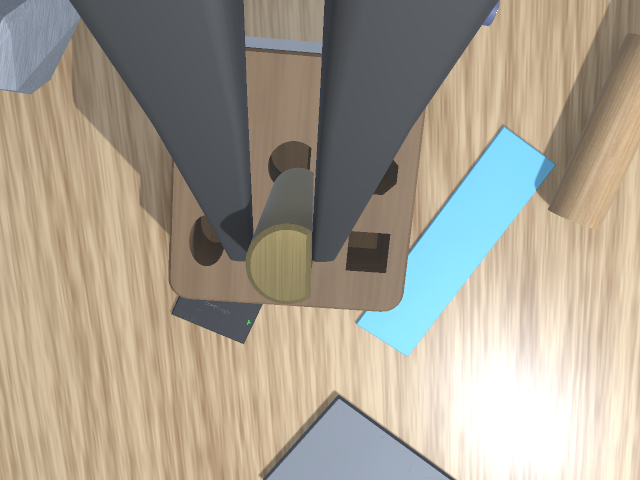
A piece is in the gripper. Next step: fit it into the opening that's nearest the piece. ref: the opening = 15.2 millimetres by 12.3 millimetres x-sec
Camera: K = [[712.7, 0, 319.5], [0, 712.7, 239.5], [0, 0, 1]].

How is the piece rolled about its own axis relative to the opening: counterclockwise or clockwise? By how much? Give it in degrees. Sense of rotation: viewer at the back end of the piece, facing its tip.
Counterclockwise, 4 deg

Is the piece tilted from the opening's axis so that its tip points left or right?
Right

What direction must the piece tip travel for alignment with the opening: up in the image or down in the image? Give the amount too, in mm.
Up, 1.5 mm

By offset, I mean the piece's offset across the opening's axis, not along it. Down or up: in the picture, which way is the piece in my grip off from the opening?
down

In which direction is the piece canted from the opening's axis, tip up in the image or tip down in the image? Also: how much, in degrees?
Down, 2 deg
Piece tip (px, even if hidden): (298, 193)
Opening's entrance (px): (293, 166)
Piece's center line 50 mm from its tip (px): (291, 239)
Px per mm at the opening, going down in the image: 3.4
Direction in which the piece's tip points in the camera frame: [0.00, -0.23, 0.97]
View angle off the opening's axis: 9 deg
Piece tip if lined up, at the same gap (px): (293, 187)
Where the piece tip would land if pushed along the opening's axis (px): (298, 172)
